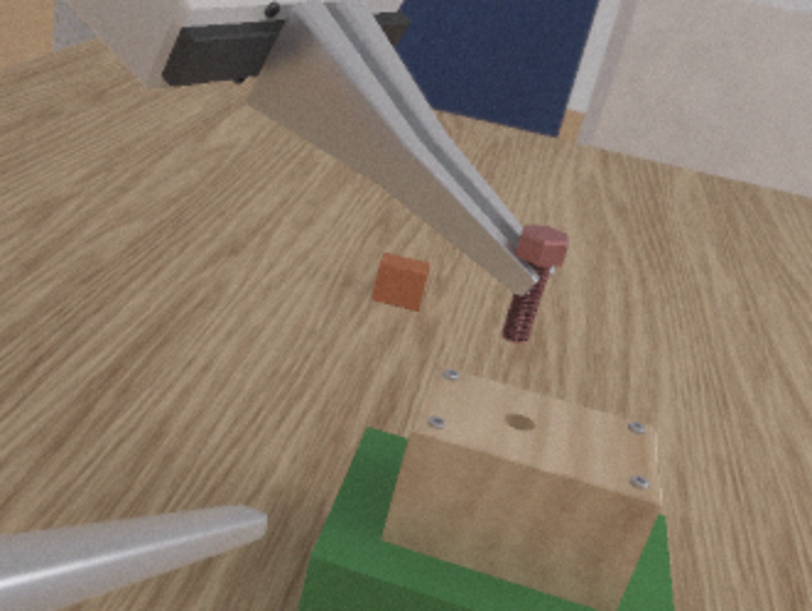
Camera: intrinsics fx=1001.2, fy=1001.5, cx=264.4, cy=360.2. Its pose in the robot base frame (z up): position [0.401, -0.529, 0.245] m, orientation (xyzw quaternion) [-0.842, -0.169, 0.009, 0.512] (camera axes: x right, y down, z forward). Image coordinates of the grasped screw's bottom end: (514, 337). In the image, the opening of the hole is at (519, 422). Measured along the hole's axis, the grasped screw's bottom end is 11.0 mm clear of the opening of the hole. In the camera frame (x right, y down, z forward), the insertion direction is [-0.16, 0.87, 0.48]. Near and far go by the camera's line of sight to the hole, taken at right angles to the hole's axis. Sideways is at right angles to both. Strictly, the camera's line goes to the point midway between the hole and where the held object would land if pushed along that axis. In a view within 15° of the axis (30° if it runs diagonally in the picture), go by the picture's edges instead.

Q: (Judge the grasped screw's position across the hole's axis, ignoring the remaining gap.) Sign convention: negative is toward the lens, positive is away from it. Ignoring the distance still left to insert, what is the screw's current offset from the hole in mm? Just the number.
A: 27

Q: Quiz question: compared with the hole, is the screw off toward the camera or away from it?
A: Away from it

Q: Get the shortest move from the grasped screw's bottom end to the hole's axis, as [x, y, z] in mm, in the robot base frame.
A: [6.6, -27.0, 0.0]

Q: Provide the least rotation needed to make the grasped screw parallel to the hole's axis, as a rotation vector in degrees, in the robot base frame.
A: [-1, 0, 0]

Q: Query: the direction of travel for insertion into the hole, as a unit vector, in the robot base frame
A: [0.00, 0.00, -1.00]

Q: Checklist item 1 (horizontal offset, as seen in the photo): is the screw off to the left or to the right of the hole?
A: Left

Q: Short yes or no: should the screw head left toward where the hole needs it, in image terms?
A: No

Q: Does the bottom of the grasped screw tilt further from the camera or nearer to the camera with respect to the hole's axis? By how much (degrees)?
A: 1 degree further
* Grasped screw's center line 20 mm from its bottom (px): (534, 273)
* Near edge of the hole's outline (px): (517, 429)
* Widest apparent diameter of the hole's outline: 33 px
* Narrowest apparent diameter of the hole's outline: 15 px
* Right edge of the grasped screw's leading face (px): (527, 341)
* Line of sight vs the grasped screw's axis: 65 degrees
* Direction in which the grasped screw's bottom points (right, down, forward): [-0.14, 0.86, 0.49]
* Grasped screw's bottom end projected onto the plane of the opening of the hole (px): (503, 371)
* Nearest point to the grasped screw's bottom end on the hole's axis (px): (531, 386)
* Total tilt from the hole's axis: 1 degree
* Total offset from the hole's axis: 28 mm
